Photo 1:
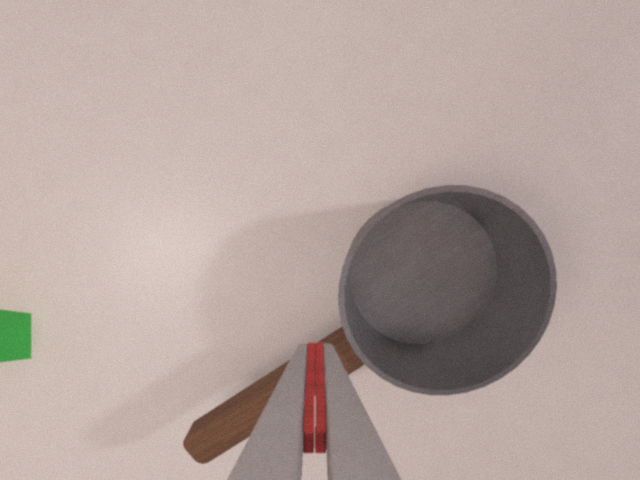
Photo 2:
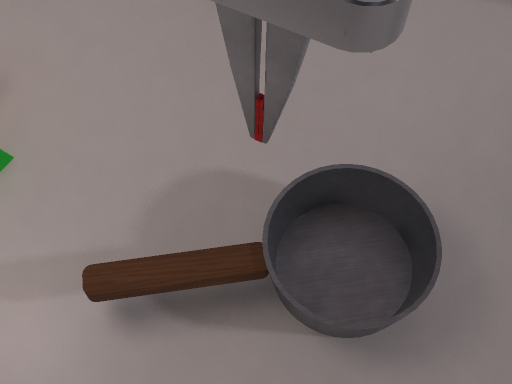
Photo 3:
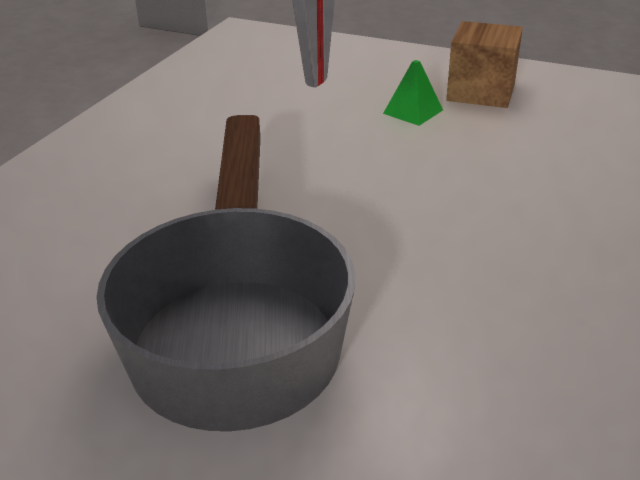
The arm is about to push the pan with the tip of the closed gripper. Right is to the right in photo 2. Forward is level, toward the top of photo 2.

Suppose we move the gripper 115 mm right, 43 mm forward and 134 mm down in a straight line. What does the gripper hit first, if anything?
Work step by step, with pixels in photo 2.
Path of the gripper's tip: (260, 138) to (398, 182)
Height above the table: 120 mm to -15 mm
After 99 mm, a finger hits the pan at (344, 168).
Answer: The pan
